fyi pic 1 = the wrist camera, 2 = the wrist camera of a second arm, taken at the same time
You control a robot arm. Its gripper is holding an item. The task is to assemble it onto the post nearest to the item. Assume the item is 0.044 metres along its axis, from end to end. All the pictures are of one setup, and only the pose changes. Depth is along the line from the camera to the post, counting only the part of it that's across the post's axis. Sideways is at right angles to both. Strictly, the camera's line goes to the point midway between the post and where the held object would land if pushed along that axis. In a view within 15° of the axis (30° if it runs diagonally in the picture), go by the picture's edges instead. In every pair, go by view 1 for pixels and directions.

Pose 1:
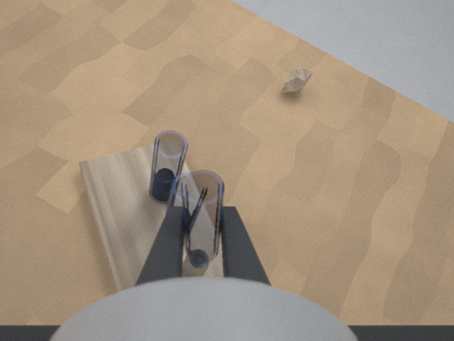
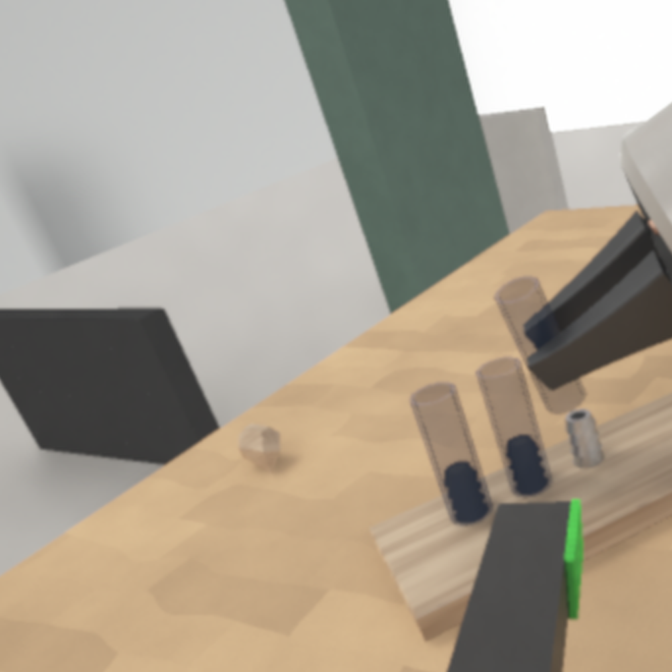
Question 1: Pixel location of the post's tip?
[198, 258]
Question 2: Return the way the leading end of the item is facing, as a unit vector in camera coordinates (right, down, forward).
[0.00, 0.61, 0.79]

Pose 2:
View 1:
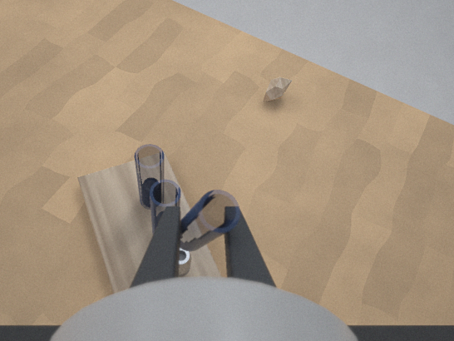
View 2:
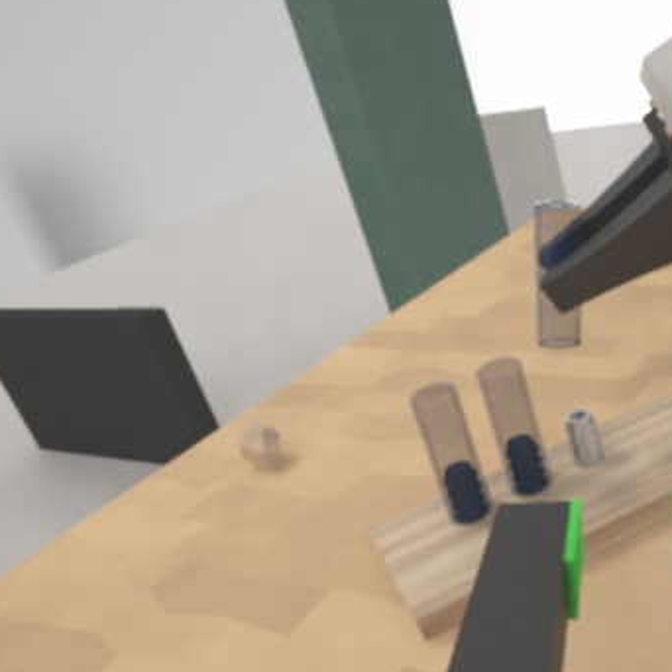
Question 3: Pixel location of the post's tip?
[180, 255]
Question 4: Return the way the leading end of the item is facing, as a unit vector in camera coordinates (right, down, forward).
[-0.24, 0.32, 0.92]

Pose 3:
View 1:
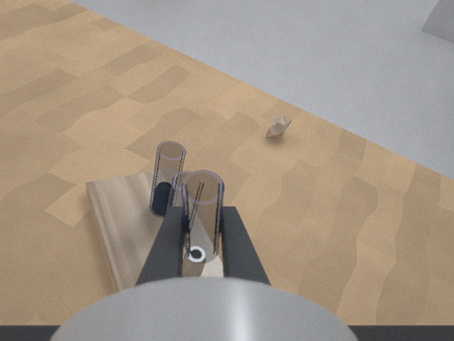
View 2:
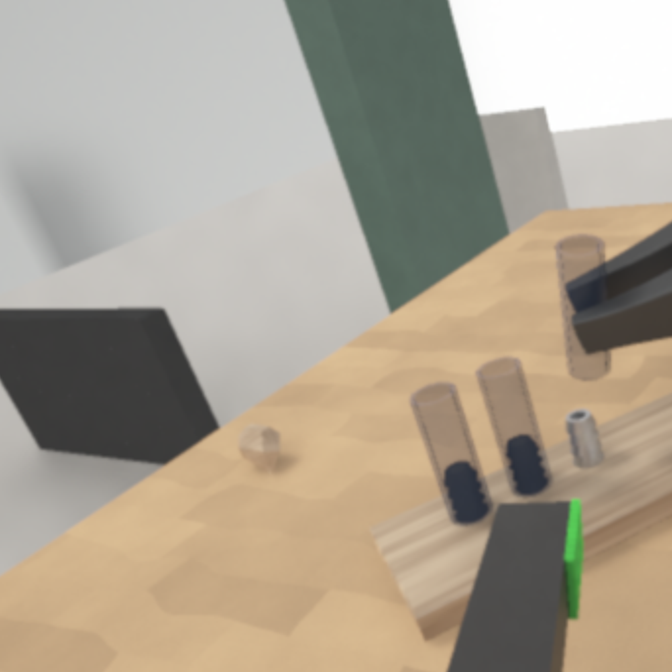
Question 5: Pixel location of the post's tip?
[196, 254]
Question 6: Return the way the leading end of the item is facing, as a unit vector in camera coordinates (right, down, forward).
[0.00, 0.61, 0.79]

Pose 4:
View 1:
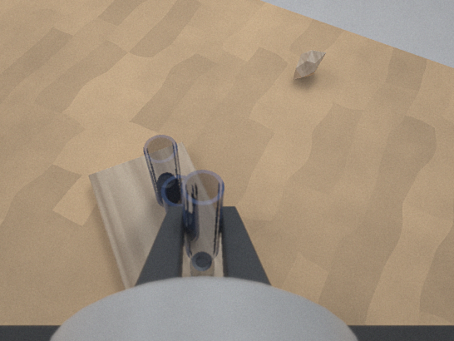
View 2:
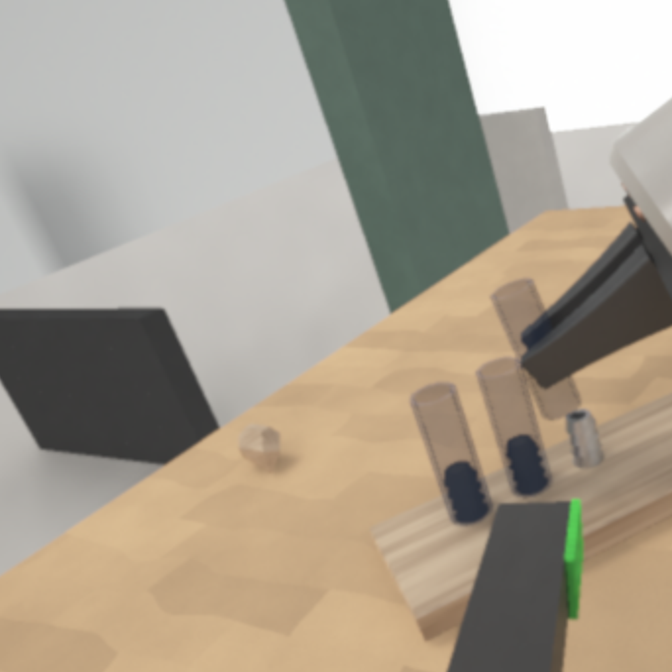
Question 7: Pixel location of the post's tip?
[201, 261]
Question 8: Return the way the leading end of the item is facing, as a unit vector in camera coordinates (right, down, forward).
[0.00, 0.61, 0.79]

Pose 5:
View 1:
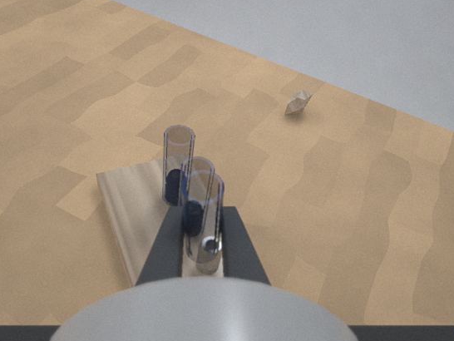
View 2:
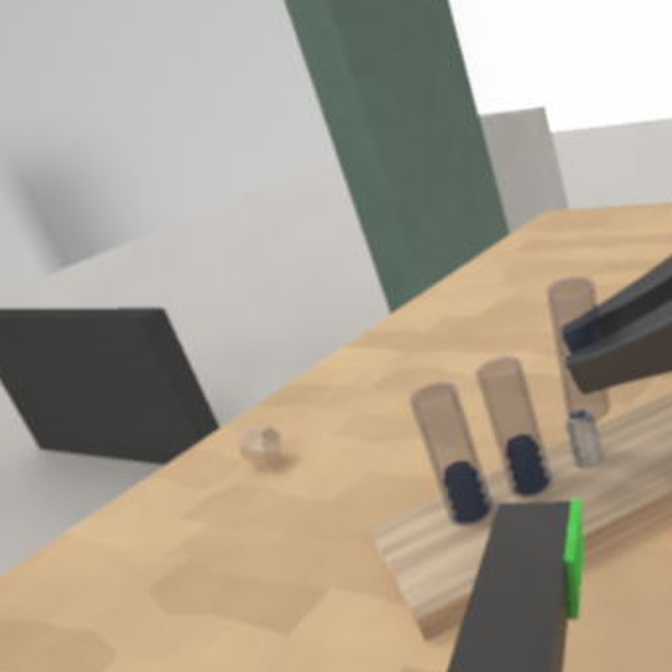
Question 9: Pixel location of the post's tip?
[211, 244]
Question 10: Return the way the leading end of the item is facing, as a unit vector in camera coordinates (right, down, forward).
[0.00, 0.61, 0.79]

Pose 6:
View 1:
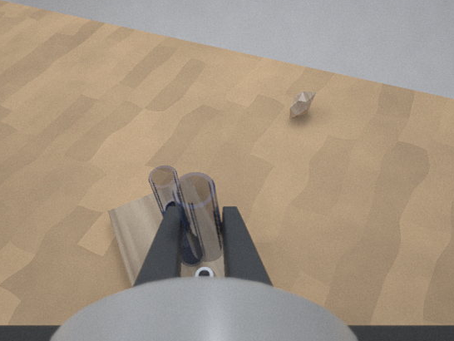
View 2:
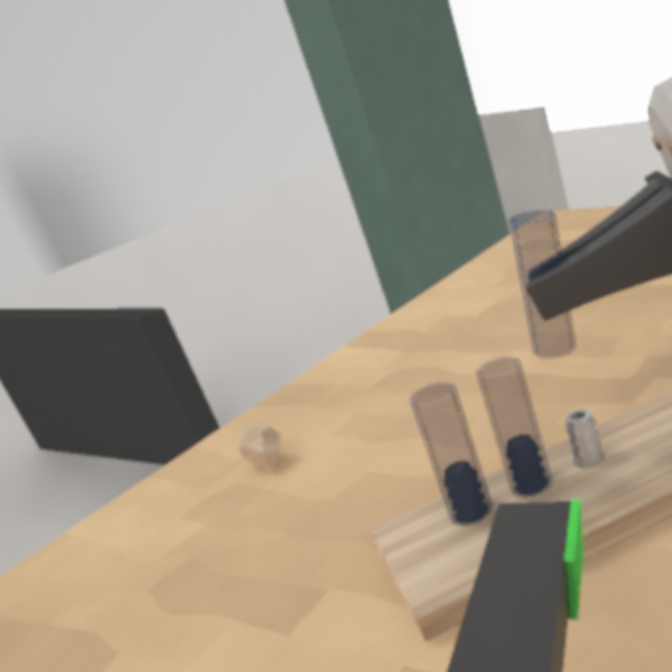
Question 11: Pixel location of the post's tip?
[204, 275]
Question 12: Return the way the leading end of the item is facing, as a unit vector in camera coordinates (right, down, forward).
[0.13, 0.57, 0.81]
